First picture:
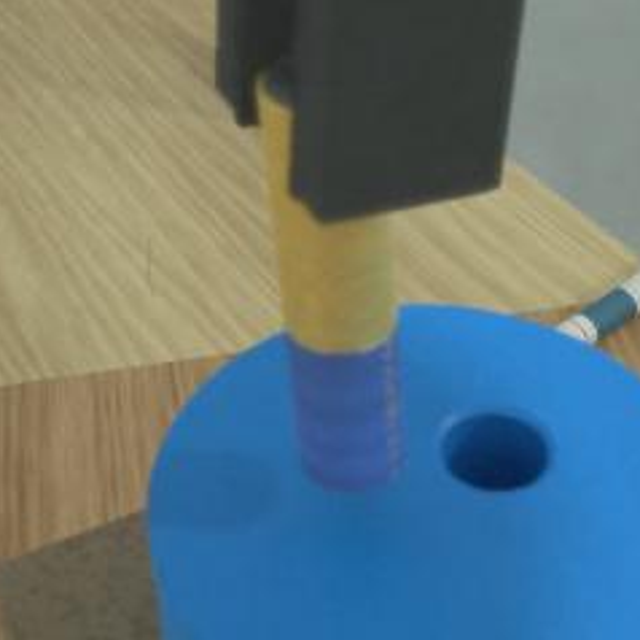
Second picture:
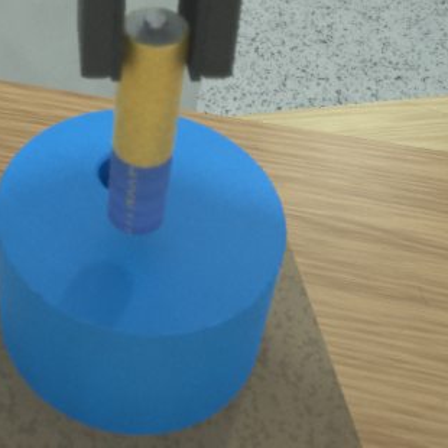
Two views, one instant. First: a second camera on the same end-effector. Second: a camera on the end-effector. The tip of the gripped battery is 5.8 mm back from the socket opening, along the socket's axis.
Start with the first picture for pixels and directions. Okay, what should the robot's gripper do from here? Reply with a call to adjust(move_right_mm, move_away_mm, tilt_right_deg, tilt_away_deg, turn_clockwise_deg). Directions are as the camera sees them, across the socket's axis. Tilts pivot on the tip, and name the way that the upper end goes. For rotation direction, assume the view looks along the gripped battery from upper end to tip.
adjust(14.0, 7.4, 1, 1, 0)
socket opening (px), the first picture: x=494, y=446
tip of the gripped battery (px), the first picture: x=352, y=456
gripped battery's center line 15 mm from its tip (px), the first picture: x=342, y=340
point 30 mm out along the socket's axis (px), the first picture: x=497, y=211
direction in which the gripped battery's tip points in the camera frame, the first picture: [0.13, 0.84, 0.52]
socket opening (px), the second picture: x=124, y=172
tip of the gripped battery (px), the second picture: x=135, y=213
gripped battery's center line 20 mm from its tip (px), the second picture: x=143, y=136
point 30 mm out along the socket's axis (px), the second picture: x=134, y=57
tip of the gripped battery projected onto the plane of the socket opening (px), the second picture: x=133, y=234
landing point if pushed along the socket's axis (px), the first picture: x=354, y=498
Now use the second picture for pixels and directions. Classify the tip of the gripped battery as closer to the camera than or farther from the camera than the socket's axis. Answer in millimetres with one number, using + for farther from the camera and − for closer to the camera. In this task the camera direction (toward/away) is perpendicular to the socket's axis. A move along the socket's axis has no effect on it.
-15.6
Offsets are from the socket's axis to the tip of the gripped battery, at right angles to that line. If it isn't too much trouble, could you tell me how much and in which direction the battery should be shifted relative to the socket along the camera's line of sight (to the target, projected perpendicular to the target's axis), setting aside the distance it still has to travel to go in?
15.6 mm away from the camera
